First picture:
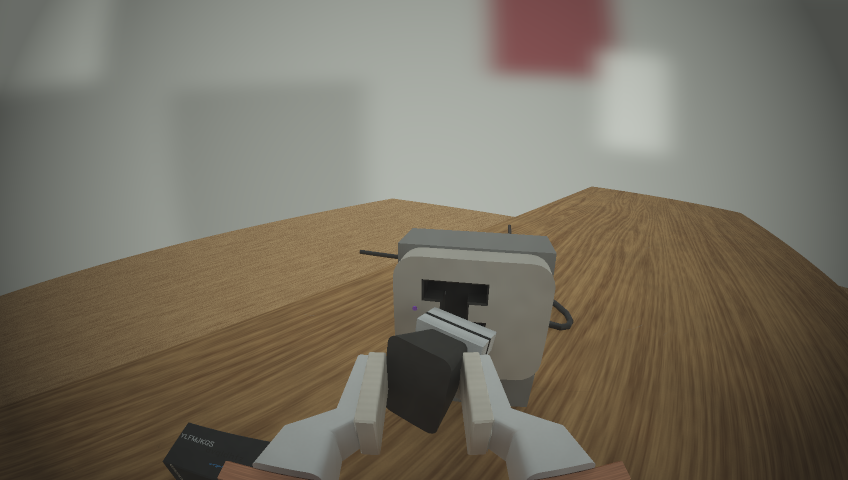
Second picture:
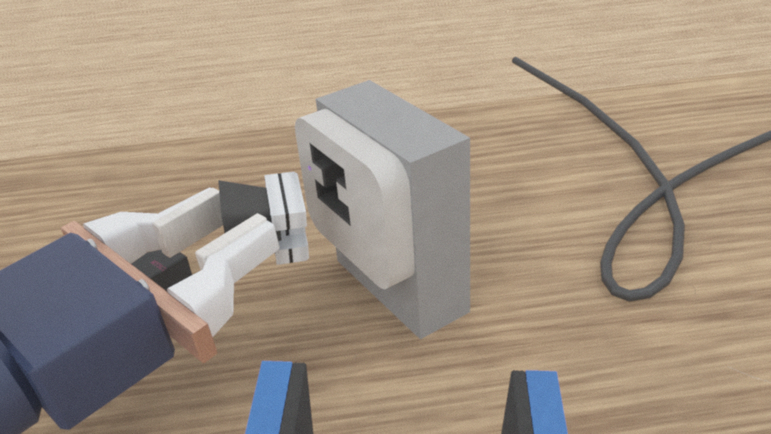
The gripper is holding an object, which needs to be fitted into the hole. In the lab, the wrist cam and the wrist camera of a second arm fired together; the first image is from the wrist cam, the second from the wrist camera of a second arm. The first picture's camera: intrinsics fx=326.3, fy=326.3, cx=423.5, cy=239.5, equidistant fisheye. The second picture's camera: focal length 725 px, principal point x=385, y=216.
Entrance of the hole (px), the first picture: x=453, y=312
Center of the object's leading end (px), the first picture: x=459, y=346
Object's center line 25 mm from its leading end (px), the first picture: x=421, y=380
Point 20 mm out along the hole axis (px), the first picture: x=446, y=339
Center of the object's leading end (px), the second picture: x=303, y=215
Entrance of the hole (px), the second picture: x=330, y=184
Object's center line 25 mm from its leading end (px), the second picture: x=236, y=224
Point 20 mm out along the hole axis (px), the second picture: x=284, y=202
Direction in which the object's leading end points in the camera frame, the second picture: [0.97, -0.13, 0.18]
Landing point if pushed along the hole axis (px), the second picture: x=337, y=201
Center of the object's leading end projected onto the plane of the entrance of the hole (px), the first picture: x=464, y=325
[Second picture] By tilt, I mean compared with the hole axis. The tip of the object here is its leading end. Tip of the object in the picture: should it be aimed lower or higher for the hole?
higher
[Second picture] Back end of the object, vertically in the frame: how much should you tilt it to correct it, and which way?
15.4°, down
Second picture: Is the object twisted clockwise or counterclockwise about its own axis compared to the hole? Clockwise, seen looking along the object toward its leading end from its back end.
Clockwise
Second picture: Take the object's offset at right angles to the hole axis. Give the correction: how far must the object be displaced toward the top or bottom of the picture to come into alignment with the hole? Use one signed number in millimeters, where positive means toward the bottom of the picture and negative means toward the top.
-7.2 mm
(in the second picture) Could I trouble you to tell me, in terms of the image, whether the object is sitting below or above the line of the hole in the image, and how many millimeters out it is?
Below, 7.2 mm
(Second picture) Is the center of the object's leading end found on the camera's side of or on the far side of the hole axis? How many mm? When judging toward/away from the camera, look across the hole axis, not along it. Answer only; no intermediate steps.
Camera's side, 0.2 mm
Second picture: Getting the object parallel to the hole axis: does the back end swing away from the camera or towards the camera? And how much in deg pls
Towards, 15.4°
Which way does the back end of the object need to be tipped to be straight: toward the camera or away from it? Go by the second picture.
The back end needs to be tipped toward the camera.
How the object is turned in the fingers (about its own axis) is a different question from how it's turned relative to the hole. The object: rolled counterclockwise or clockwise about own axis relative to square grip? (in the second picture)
Clockwise
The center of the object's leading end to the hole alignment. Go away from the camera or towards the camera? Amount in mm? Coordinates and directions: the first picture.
Towards, 5.0 mm
